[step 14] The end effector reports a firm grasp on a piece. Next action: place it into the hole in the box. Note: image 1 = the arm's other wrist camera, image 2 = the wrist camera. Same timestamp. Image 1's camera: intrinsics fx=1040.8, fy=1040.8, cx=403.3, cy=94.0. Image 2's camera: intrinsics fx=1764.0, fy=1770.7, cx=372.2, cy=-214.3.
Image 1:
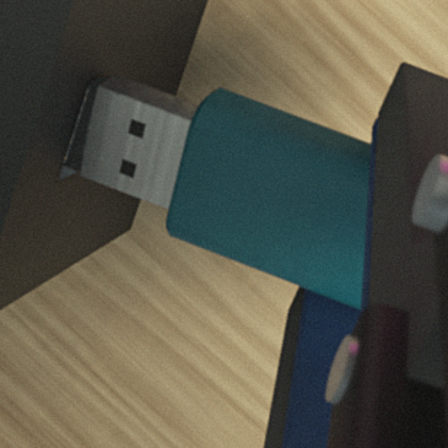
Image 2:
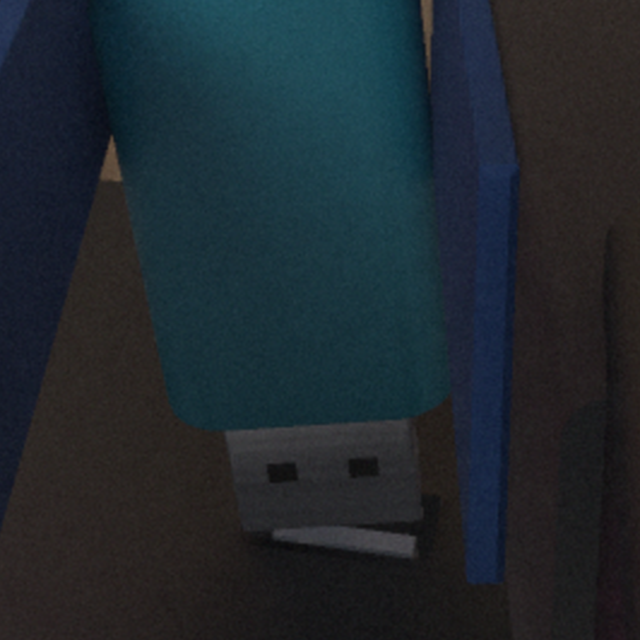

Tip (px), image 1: (96, 124)
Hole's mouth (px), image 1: (83, 127)
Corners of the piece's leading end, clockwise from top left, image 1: (96, 85), (114, 72), (96, 160), (77, 175)
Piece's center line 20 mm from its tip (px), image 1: (255, 184)
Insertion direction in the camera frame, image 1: [-0.92, -0.37, 0.10]
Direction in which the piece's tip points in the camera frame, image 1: [-0.94, -0.35, 0.08]
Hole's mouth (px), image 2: (345, 516)
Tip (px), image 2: (332, 500)
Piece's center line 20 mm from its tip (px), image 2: (299, 281)
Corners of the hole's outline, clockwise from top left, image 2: (266, 473), (442, 497), (429, 561), (247, 535)
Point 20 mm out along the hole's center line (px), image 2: (318, 307)
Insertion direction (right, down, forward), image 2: [0.07, 0.85, 0.52]
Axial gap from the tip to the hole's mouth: 1 mm
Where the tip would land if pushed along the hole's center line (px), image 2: (334, 511)
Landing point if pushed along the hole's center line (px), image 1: (87, 120)
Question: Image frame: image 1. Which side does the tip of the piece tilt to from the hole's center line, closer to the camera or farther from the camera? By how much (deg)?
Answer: 1.2° closer
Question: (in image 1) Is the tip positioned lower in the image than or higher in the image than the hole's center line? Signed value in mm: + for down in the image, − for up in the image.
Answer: -1
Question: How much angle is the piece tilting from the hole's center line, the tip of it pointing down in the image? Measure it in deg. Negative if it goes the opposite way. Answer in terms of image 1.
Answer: 1.9
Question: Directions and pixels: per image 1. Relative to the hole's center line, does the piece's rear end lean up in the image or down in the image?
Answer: Up
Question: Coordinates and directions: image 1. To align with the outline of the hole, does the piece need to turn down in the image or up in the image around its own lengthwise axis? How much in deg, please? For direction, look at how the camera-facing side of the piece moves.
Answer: 12.2° up
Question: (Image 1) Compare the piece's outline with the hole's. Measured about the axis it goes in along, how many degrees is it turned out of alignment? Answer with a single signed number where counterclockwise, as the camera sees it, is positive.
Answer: +12.2 degrees
